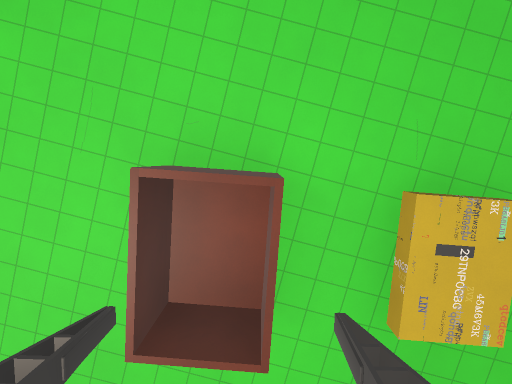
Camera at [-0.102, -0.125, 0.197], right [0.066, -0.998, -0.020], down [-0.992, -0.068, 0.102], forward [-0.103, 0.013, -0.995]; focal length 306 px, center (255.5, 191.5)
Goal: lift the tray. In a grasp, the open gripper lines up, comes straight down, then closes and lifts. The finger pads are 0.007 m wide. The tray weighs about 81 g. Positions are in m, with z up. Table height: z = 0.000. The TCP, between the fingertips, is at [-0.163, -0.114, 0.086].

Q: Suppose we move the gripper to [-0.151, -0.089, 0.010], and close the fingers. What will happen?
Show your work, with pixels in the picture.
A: Open fingertips: [133, 232] and [266, 236]
Their height above the table: 0.010 m
Way in: a finger hits the tray at [270, 254].
Answer: A finger hits the tray on the way in.

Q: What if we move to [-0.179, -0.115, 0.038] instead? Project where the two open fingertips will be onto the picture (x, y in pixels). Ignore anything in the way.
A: [157, 298] and [311, 302]

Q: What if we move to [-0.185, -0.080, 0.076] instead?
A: [45, 348] and [241, 354]

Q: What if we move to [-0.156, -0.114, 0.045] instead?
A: [153, 262] and [316, 267]

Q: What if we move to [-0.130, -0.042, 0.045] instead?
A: [14, 203] and [177, 207]

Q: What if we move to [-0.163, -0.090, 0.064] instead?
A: [85, 287] and [268, 292]

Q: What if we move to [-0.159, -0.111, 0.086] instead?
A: [107, 303] and [326, 310]

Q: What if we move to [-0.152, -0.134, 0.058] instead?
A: [186, 266] and [365, 270]
